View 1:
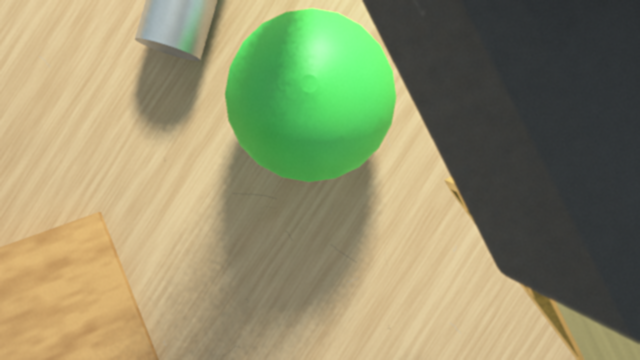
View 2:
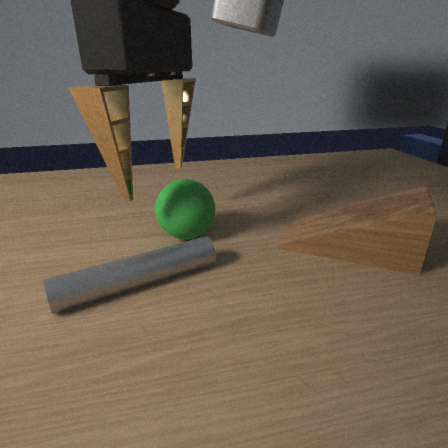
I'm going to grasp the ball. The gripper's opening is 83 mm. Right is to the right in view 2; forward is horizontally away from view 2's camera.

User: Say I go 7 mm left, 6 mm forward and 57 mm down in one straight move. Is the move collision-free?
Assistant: No.
